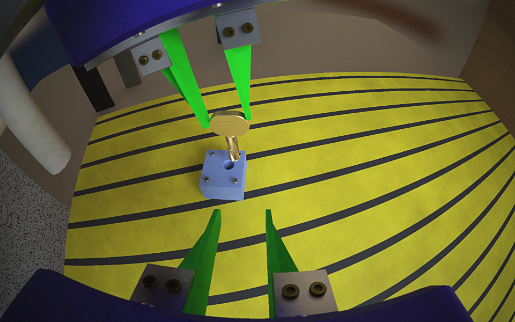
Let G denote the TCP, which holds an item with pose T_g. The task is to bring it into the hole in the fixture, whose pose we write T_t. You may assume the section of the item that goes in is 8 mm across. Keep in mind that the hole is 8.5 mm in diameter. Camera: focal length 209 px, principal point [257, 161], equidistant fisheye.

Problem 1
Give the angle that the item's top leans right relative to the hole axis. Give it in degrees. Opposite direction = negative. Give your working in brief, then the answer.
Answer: Tip at [234, 157]
30 mm back along its center line: [230, 130]
If it were straight, that would be at [230, 130]
The difference has a component of 0.1 px right
At about 1.5 px/mm, that's 0.1 / 1.5 = 0.1 mm
Its top leans asin(0.1 / 30) = 0° that way
Answer: 0
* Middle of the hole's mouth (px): [228, 164]
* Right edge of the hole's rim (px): [233, 163]
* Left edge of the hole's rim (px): [223, 165]
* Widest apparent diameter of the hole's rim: 10 px
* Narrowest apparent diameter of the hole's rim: 8 px
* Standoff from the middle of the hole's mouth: 10.9 mm
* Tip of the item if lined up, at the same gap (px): [226, 156]
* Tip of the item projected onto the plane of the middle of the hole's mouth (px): [235, 165]
